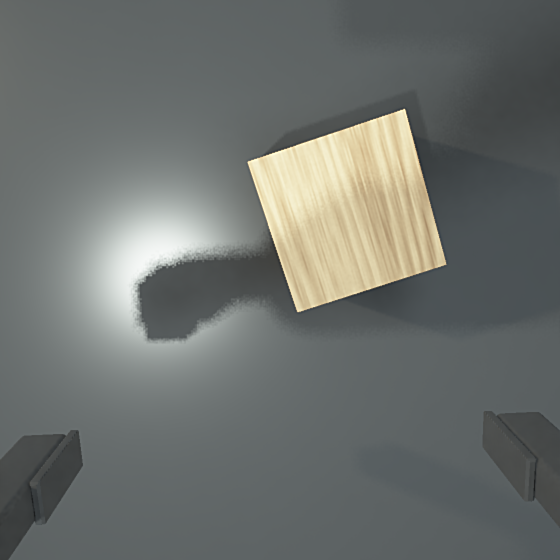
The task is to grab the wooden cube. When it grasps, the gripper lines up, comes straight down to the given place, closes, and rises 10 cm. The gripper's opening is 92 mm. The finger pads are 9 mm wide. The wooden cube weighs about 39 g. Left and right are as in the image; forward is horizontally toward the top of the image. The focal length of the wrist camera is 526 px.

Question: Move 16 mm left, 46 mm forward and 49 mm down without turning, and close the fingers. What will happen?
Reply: A finger hits the wooden cube on the way in.

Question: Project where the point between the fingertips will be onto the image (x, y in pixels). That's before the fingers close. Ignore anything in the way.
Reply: (227, 220)

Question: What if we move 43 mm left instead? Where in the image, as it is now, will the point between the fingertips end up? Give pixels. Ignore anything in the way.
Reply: (94, 439)

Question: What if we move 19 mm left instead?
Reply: (197, 438)

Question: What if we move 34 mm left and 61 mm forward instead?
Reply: (117, 165)

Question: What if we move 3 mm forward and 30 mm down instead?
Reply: (280, 377)

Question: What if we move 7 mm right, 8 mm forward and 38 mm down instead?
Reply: (302, 349)

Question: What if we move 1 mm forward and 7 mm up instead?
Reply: (283, 446)

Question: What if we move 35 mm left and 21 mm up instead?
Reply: (100, 492)
